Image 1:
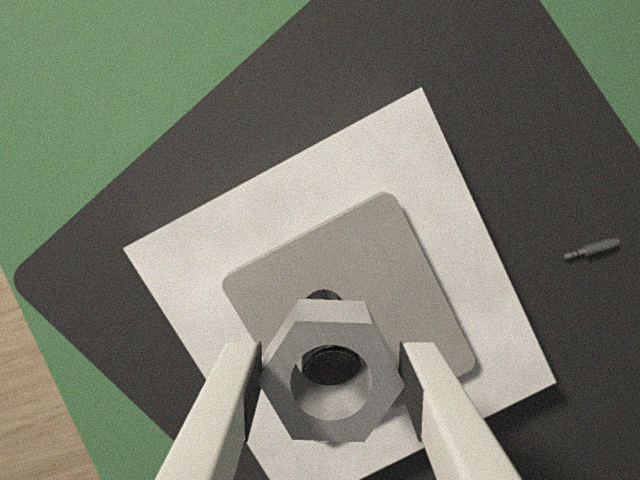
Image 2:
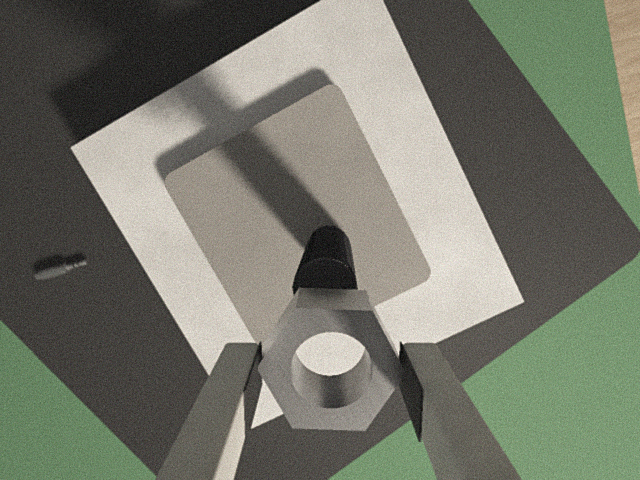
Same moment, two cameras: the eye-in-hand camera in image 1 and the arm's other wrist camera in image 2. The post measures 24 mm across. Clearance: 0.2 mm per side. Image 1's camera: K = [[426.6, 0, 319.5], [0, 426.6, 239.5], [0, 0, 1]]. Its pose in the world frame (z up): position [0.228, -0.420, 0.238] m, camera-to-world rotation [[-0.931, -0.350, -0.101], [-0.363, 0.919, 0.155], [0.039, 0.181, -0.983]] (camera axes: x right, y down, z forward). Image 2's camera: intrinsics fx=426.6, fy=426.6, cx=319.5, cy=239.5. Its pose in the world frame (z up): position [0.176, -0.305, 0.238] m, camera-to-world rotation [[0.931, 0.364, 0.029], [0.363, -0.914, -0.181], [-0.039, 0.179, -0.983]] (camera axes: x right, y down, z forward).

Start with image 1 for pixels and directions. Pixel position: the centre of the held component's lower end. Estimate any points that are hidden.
(329, 353)

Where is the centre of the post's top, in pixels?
(333, 381)

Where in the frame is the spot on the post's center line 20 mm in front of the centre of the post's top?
(337, 411)

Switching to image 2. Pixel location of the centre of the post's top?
(324, 289)

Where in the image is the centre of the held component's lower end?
(329, 342)

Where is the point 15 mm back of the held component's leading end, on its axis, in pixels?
(331, 362)

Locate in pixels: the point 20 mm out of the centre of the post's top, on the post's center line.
(323, 308)

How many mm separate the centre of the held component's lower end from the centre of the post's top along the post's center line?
9.7 mm

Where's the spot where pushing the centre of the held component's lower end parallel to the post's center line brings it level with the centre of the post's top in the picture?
(330, 331)

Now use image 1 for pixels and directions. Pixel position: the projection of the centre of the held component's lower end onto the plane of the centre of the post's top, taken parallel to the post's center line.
(327, 341)

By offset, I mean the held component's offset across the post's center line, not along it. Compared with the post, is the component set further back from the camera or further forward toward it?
Further forward

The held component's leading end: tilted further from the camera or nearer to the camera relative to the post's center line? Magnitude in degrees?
0.3 degrees further
